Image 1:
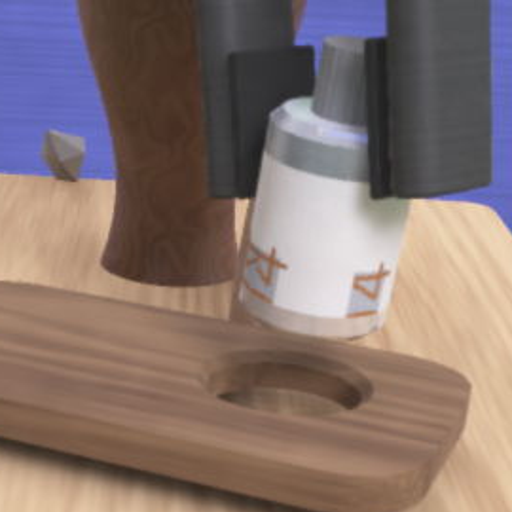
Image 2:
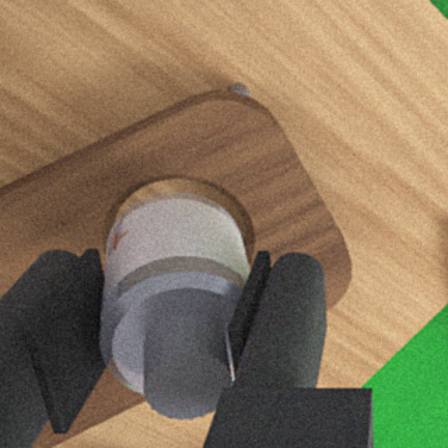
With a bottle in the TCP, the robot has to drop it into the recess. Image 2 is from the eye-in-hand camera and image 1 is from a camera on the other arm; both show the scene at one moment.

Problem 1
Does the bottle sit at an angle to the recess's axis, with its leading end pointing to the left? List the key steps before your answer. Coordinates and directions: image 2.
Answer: Leading end at (176,245)
30 mm back along its center line: (183,320)
If it were straight, that would be at (168,323)
The difference has a component of 14.0 px to the right
At about 5.85 px/mm, that's 14.0 / 5.85 = 2.4 mm
Its tail end leans asin(2.4 / 30) = 5° that way, so its leading end points to the left
=> Yes
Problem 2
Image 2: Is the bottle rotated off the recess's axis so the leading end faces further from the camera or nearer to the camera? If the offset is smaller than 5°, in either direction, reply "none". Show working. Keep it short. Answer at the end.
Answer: Leading end at (176,245)
30 mm back along its center line: (183,320)
If it were straight, that would be at (168,323)
The difference has a component of 3.0 px nearer to the camera
At about 4.58 px/mm, that's 3.0 / 4.58 = 0.7 mm
Its tail end leans asin(0.7 / 30) = 1° that way, so its leading end points further from the camera
=> none
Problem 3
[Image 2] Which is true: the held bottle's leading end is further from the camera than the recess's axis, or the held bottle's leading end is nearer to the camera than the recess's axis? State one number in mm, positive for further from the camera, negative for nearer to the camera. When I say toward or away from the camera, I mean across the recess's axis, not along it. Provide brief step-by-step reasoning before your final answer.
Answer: Image 2: leading end at (176,245), recess at (181,241)
Image 1: leading end at (309,316), recess at (284,380)
Let g be the gap along the axis, d the offset away from image 2's camera, and s the offset to the right in image 2
s ≈ -0.8 mm
In image 2 it looks 1.1 mm out along the axis: 0.47 g + 0.88 d = 1.1
In image 1 it looks 12.3 mm out along the axis: 0.93 g - 0.22 d - 0.28 s = 12.3
Solving: g = 11.8 mm, d = -5.0 mm
=> -5.0
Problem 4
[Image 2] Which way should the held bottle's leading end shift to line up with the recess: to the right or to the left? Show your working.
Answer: Leading end at (176,245), recess at (181,241)
Gap along the axis ≈ 11.7 mm
Pushed straight in, it lands at (179,221)
Its miss has a component of 3.7 px to the left
Scale that way ≈ 4.62 px/mm
Offset = 3.7 / 4.62 = 0.8 mm
=> Right
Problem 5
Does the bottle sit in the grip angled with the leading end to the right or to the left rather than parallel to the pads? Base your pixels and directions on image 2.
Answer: Left
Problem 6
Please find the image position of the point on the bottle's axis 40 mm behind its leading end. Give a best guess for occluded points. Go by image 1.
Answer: (351,102)
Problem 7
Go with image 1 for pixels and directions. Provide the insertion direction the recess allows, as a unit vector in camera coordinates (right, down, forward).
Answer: [-0.05, 0.89, 0.45]
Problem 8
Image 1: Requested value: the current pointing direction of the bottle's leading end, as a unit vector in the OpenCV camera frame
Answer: [-0.11, 0.86, 0.50]
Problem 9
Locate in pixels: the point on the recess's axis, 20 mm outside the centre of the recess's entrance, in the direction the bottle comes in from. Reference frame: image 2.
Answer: (177,285)
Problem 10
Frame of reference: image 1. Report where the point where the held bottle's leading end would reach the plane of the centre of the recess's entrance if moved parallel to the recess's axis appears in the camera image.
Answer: (302,375)
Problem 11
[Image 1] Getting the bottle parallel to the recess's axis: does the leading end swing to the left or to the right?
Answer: Right
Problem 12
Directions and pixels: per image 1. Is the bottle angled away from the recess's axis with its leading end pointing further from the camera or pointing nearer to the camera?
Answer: Further
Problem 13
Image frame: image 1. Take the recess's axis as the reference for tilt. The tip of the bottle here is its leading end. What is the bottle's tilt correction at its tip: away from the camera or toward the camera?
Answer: The tip needs 3° toward the camera.
